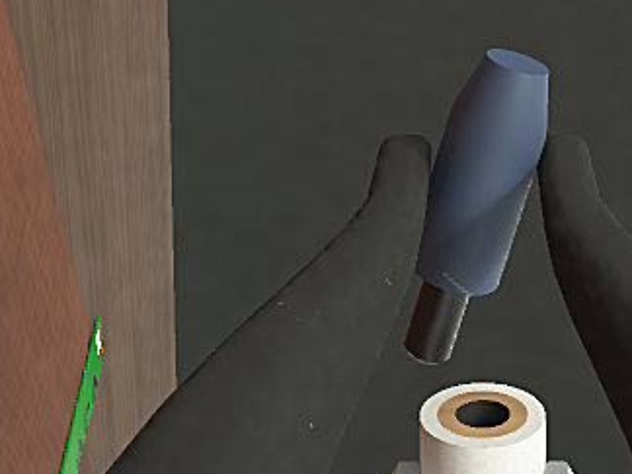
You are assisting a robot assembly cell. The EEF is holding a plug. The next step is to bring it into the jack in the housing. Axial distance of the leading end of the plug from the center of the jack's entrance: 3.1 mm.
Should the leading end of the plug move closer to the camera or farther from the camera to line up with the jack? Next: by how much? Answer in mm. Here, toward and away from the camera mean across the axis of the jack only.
7.4 mm closer
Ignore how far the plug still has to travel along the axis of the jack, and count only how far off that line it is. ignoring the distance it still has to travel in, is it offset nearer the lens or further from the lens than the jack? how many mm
further from the lens, 7.4 mm
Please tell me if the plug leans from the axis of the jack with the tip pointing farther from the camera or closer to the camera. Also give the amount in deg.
5° farther
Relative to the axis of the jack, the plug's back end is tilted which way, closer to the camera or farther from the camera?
Closer
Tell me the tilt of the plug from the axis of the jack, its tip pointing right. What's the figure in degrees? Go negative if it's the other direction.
-17
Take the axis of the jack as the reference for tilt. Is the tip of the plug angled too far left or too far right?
Too far left
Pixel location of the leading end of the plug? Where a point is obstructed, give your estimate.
(424, 354)
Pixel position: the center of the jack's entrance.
(482, 414)
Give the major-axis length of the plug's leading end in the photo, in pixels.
34
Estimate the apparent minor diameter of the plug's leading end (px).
18
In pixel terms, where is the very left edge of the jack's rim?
(454, 414)
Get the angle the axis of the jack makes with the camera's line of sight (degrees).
62
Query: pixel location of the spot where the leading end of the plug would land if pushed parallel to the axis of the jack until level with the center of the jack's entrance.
(425, 381)
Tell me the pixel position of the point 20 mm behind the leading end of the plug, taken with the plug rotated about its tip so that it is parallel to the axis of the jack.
(424, 183)
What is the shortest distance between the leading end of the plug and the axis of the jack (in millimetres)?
9.8
